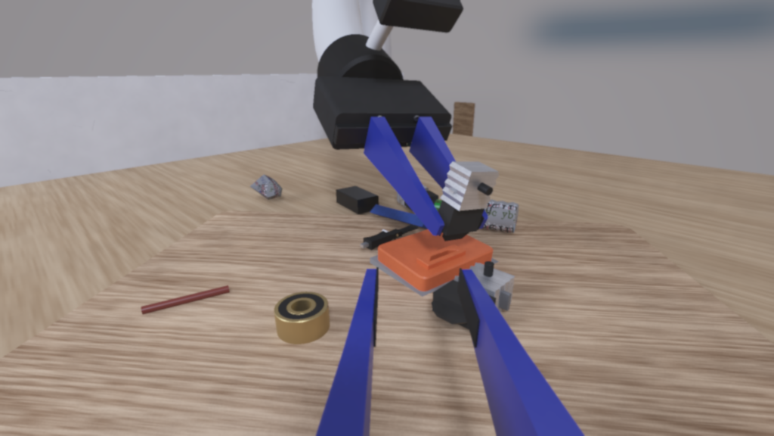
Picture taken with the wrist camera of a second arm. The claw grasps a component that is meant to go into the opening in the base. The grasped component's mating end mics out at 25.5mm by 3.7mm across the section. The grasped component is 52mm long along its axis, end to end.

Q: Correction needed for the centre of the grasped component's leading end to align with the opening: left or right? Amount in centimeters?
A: 0.58 cm left

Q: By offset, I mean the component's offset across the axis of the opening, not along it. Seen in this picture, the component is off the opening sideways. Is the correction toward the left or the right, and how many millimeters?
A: Toward the left, 5.8 mm

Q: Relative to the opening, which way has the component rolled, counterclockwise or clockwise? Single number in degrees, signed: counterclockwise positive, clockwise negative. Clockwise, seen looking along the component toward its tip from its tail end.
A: -4

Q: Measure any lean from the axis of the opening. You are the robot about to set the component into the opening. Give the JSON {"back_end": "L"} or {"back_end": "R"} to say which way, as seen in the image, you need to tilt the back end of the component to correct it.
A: {"back_end": "L"}

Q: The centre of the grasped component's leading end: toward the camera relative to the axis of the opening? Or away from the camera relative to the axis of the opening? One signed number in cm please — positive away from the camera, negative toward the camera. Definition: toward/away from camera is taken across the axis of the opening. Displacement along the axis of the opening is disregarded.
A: 0.59

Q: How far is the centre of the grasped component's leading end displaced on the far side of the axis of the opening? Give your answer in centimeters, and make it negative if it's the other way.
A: 0.59

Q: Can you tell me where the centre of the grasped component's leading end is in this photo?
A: (452, 239)

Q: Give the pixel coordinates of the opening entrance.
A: (441, 254)

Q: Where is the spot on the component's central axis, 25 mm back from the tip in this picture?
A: (462, 206)

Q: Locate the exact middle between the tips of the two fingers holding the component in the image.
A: (462, 227)

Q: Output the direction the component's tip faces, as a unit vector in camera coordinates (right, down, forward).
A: [-0.20, 0.88, 0.43]

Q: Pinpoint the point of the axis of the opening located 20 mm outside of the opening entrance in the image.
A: (444, 227)

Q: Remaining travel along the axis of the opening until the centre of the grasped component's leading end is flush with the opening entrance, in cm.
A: 0.92 cm

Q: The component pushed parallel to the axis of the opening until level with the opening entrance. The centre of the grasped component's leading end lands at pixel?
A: (450, 250)
